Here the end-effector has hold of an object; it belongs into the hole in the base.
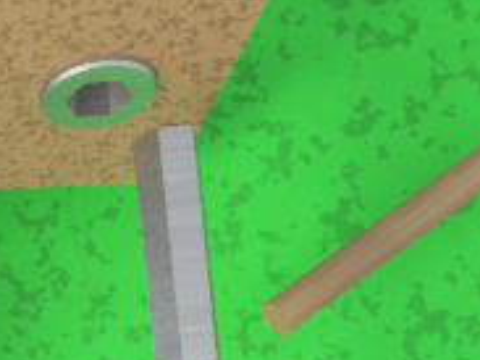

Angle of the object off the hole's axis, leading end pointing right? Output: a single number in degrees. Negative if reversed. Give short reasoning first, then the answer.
Leading end at (164, 135)
20 mm back along its center line: (182, 310)
If it were straight, that would be at (171, 305)
The difference has a component of 11.8 px right
At about 9.3 px/mm, that's 11.8 / 9.3 = 1.3 mm
Its tail end leans asin(1.3 / 20) = 4° that way, so its leading end points left
Answer: -4
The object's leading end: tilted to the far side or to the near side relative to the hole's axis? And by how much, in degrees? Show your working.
Leading end at (164, 135)
20 mm back along its center line: (182, 310)
If it were straight, that would be at (171, 305)
The difference has a component of 7.3 px to the far side
At about 3.0 px/mm, that's 7.3 / 3.0 = 2.4 mm
Its tail end leans asin(2.4 / 20) = 7° that way, so its leading end points to the near side
Answer: 7 degrees to the near side
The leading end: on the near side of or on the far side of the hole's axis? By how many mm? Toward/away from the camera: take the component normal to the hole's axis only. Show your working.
Leading end at (164, 135), hole at (98, 99)
Gap along the axis ≈ 6.5 mm
Pushed straight in, it lands at (162, 80)
Its miss has a component of 7.4 px to the near side
Scale that way ≈ 4.8 px/mm
Offset = 7.4 / 4.8 = 1.5 mm
Answer: 1.5 mm to the near side
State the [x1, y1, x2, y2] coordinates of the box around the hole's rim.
[65, 81, 131, 116]
